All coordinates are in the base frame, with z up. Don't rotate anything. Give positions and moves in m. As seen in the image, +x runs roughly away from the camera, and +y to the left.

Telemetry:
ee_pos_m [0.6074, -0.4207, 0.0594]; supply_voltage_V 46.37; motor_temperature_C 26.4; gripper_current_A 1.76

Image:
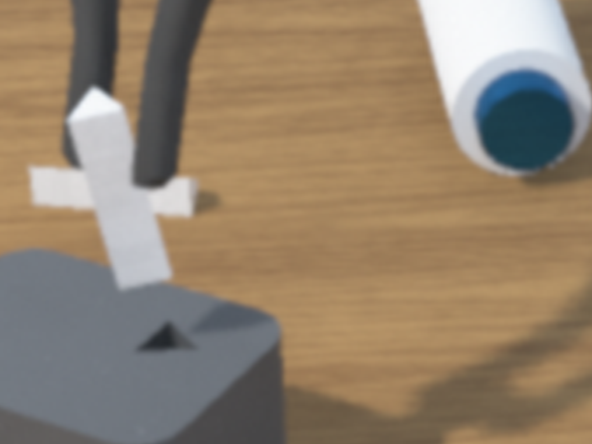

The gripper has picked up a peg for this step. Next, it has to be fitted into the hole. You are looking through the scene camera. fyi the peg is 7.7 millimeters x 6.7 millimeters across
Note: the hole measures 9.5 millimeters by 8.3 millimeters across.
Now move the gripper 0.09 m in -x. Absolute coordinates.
[0.5174, -0.4207, 0.0594]
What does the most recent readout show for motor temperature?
26.4 C
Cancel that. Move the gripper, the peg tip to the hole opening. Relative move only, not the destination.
[0.0005, -0.0025, -0.0116]
